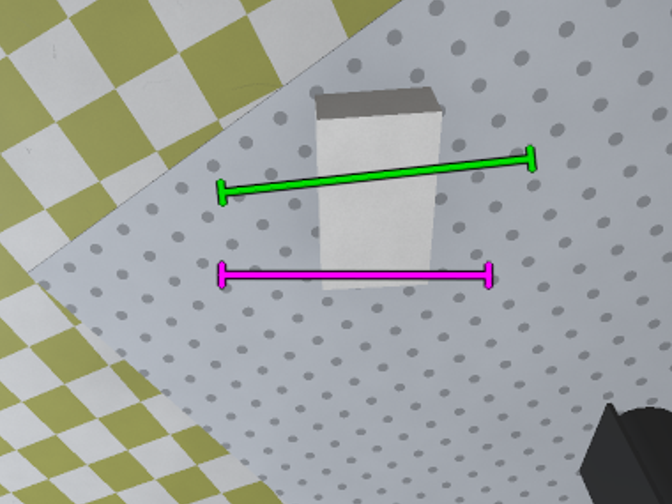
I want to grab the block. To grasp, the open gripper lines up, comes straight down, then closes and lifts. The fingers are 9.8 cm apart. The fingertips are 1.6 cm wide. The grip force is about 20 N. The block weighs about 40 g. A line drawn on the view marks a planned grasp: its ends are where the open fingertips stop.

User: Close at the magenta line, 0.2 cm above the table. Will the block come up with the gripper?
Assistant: No.
